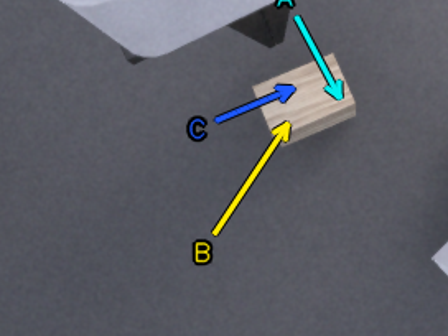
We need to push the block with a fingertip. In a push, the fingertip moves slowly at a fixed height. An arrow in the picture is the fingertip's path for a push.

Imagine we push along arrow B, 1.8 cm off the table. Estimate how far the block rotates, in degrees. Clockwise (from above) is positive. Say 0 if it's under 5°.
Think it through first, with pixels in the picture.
The push goes from (215, 233) to (287, 124).
In the picture, it goes mostly up.
The center of mass is at (306, 102).
The push's line passes through the center of mass.
Pushing up, through the center of mass, slides it with almost no turn.
Answer: 0
